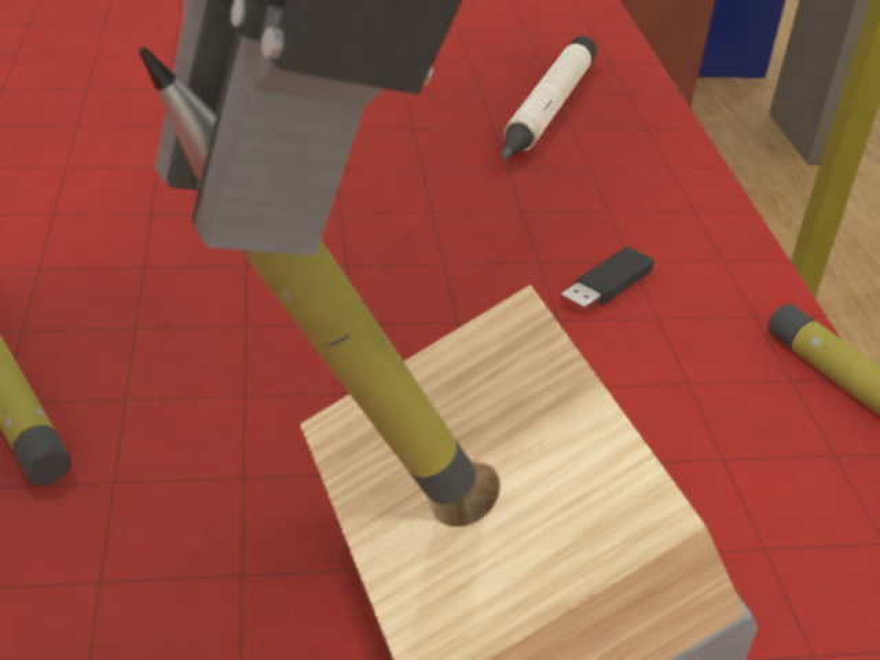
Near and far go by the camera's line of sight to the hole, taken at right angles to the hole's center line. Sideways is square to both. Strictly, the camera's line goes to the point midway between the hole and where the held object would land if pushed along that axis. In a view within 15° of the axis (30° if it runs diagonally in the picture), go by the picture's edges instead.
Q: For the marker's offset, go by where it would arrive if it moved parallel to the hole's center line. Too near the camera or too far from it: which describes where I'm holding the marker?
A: Too near the camera.

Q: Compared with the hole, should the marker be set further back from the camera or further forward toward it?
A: Further back

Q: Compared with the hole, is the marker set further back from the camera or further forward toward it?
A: Further forward

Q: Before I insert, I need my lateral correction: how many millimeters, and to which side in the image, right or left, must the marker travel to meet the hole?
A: 1 mm, right

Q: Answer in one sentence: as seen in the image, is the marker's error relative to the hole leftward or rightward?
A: Its error is leftward.
